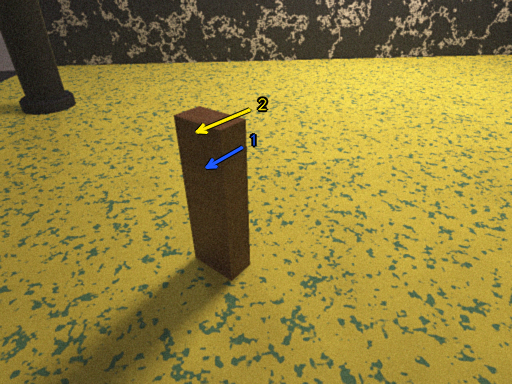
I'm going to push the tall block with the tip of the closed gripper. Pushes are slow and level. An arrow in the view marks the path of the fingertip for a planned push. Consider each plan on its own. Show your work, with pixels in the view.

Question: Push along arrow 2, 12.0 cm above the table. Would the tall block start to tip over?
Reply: Center of mass: (216, 199)
Path: (249, 110) to (197, 131)
The push is 12.0 cm up, and the edge of the base is 1.1 cm past the center of mass.
Tipping takes table friction over about 0.1, and most tables have more.
Answer: Yes

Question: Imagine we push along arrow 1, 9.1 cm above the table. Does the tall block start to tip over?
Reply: Center of mass: (216, 199)
Path: (241, 147) to (207, 167)
The push is 9.1 cm up, and the edge of the base is 1.2 cm past the center of mass.
Tipping takes table friction over about 0.1, and most tables have more.
Answer: Yes
